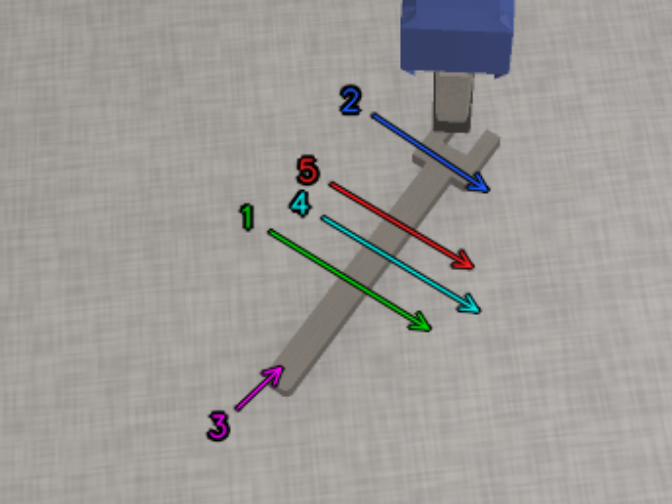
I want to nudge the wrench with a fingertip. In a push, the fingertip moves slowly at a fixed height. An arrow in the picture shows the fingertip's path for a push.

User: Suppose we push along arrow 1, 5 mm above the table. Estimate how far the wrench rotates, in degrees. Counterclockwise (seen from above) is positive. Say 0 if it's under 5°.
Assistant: 37
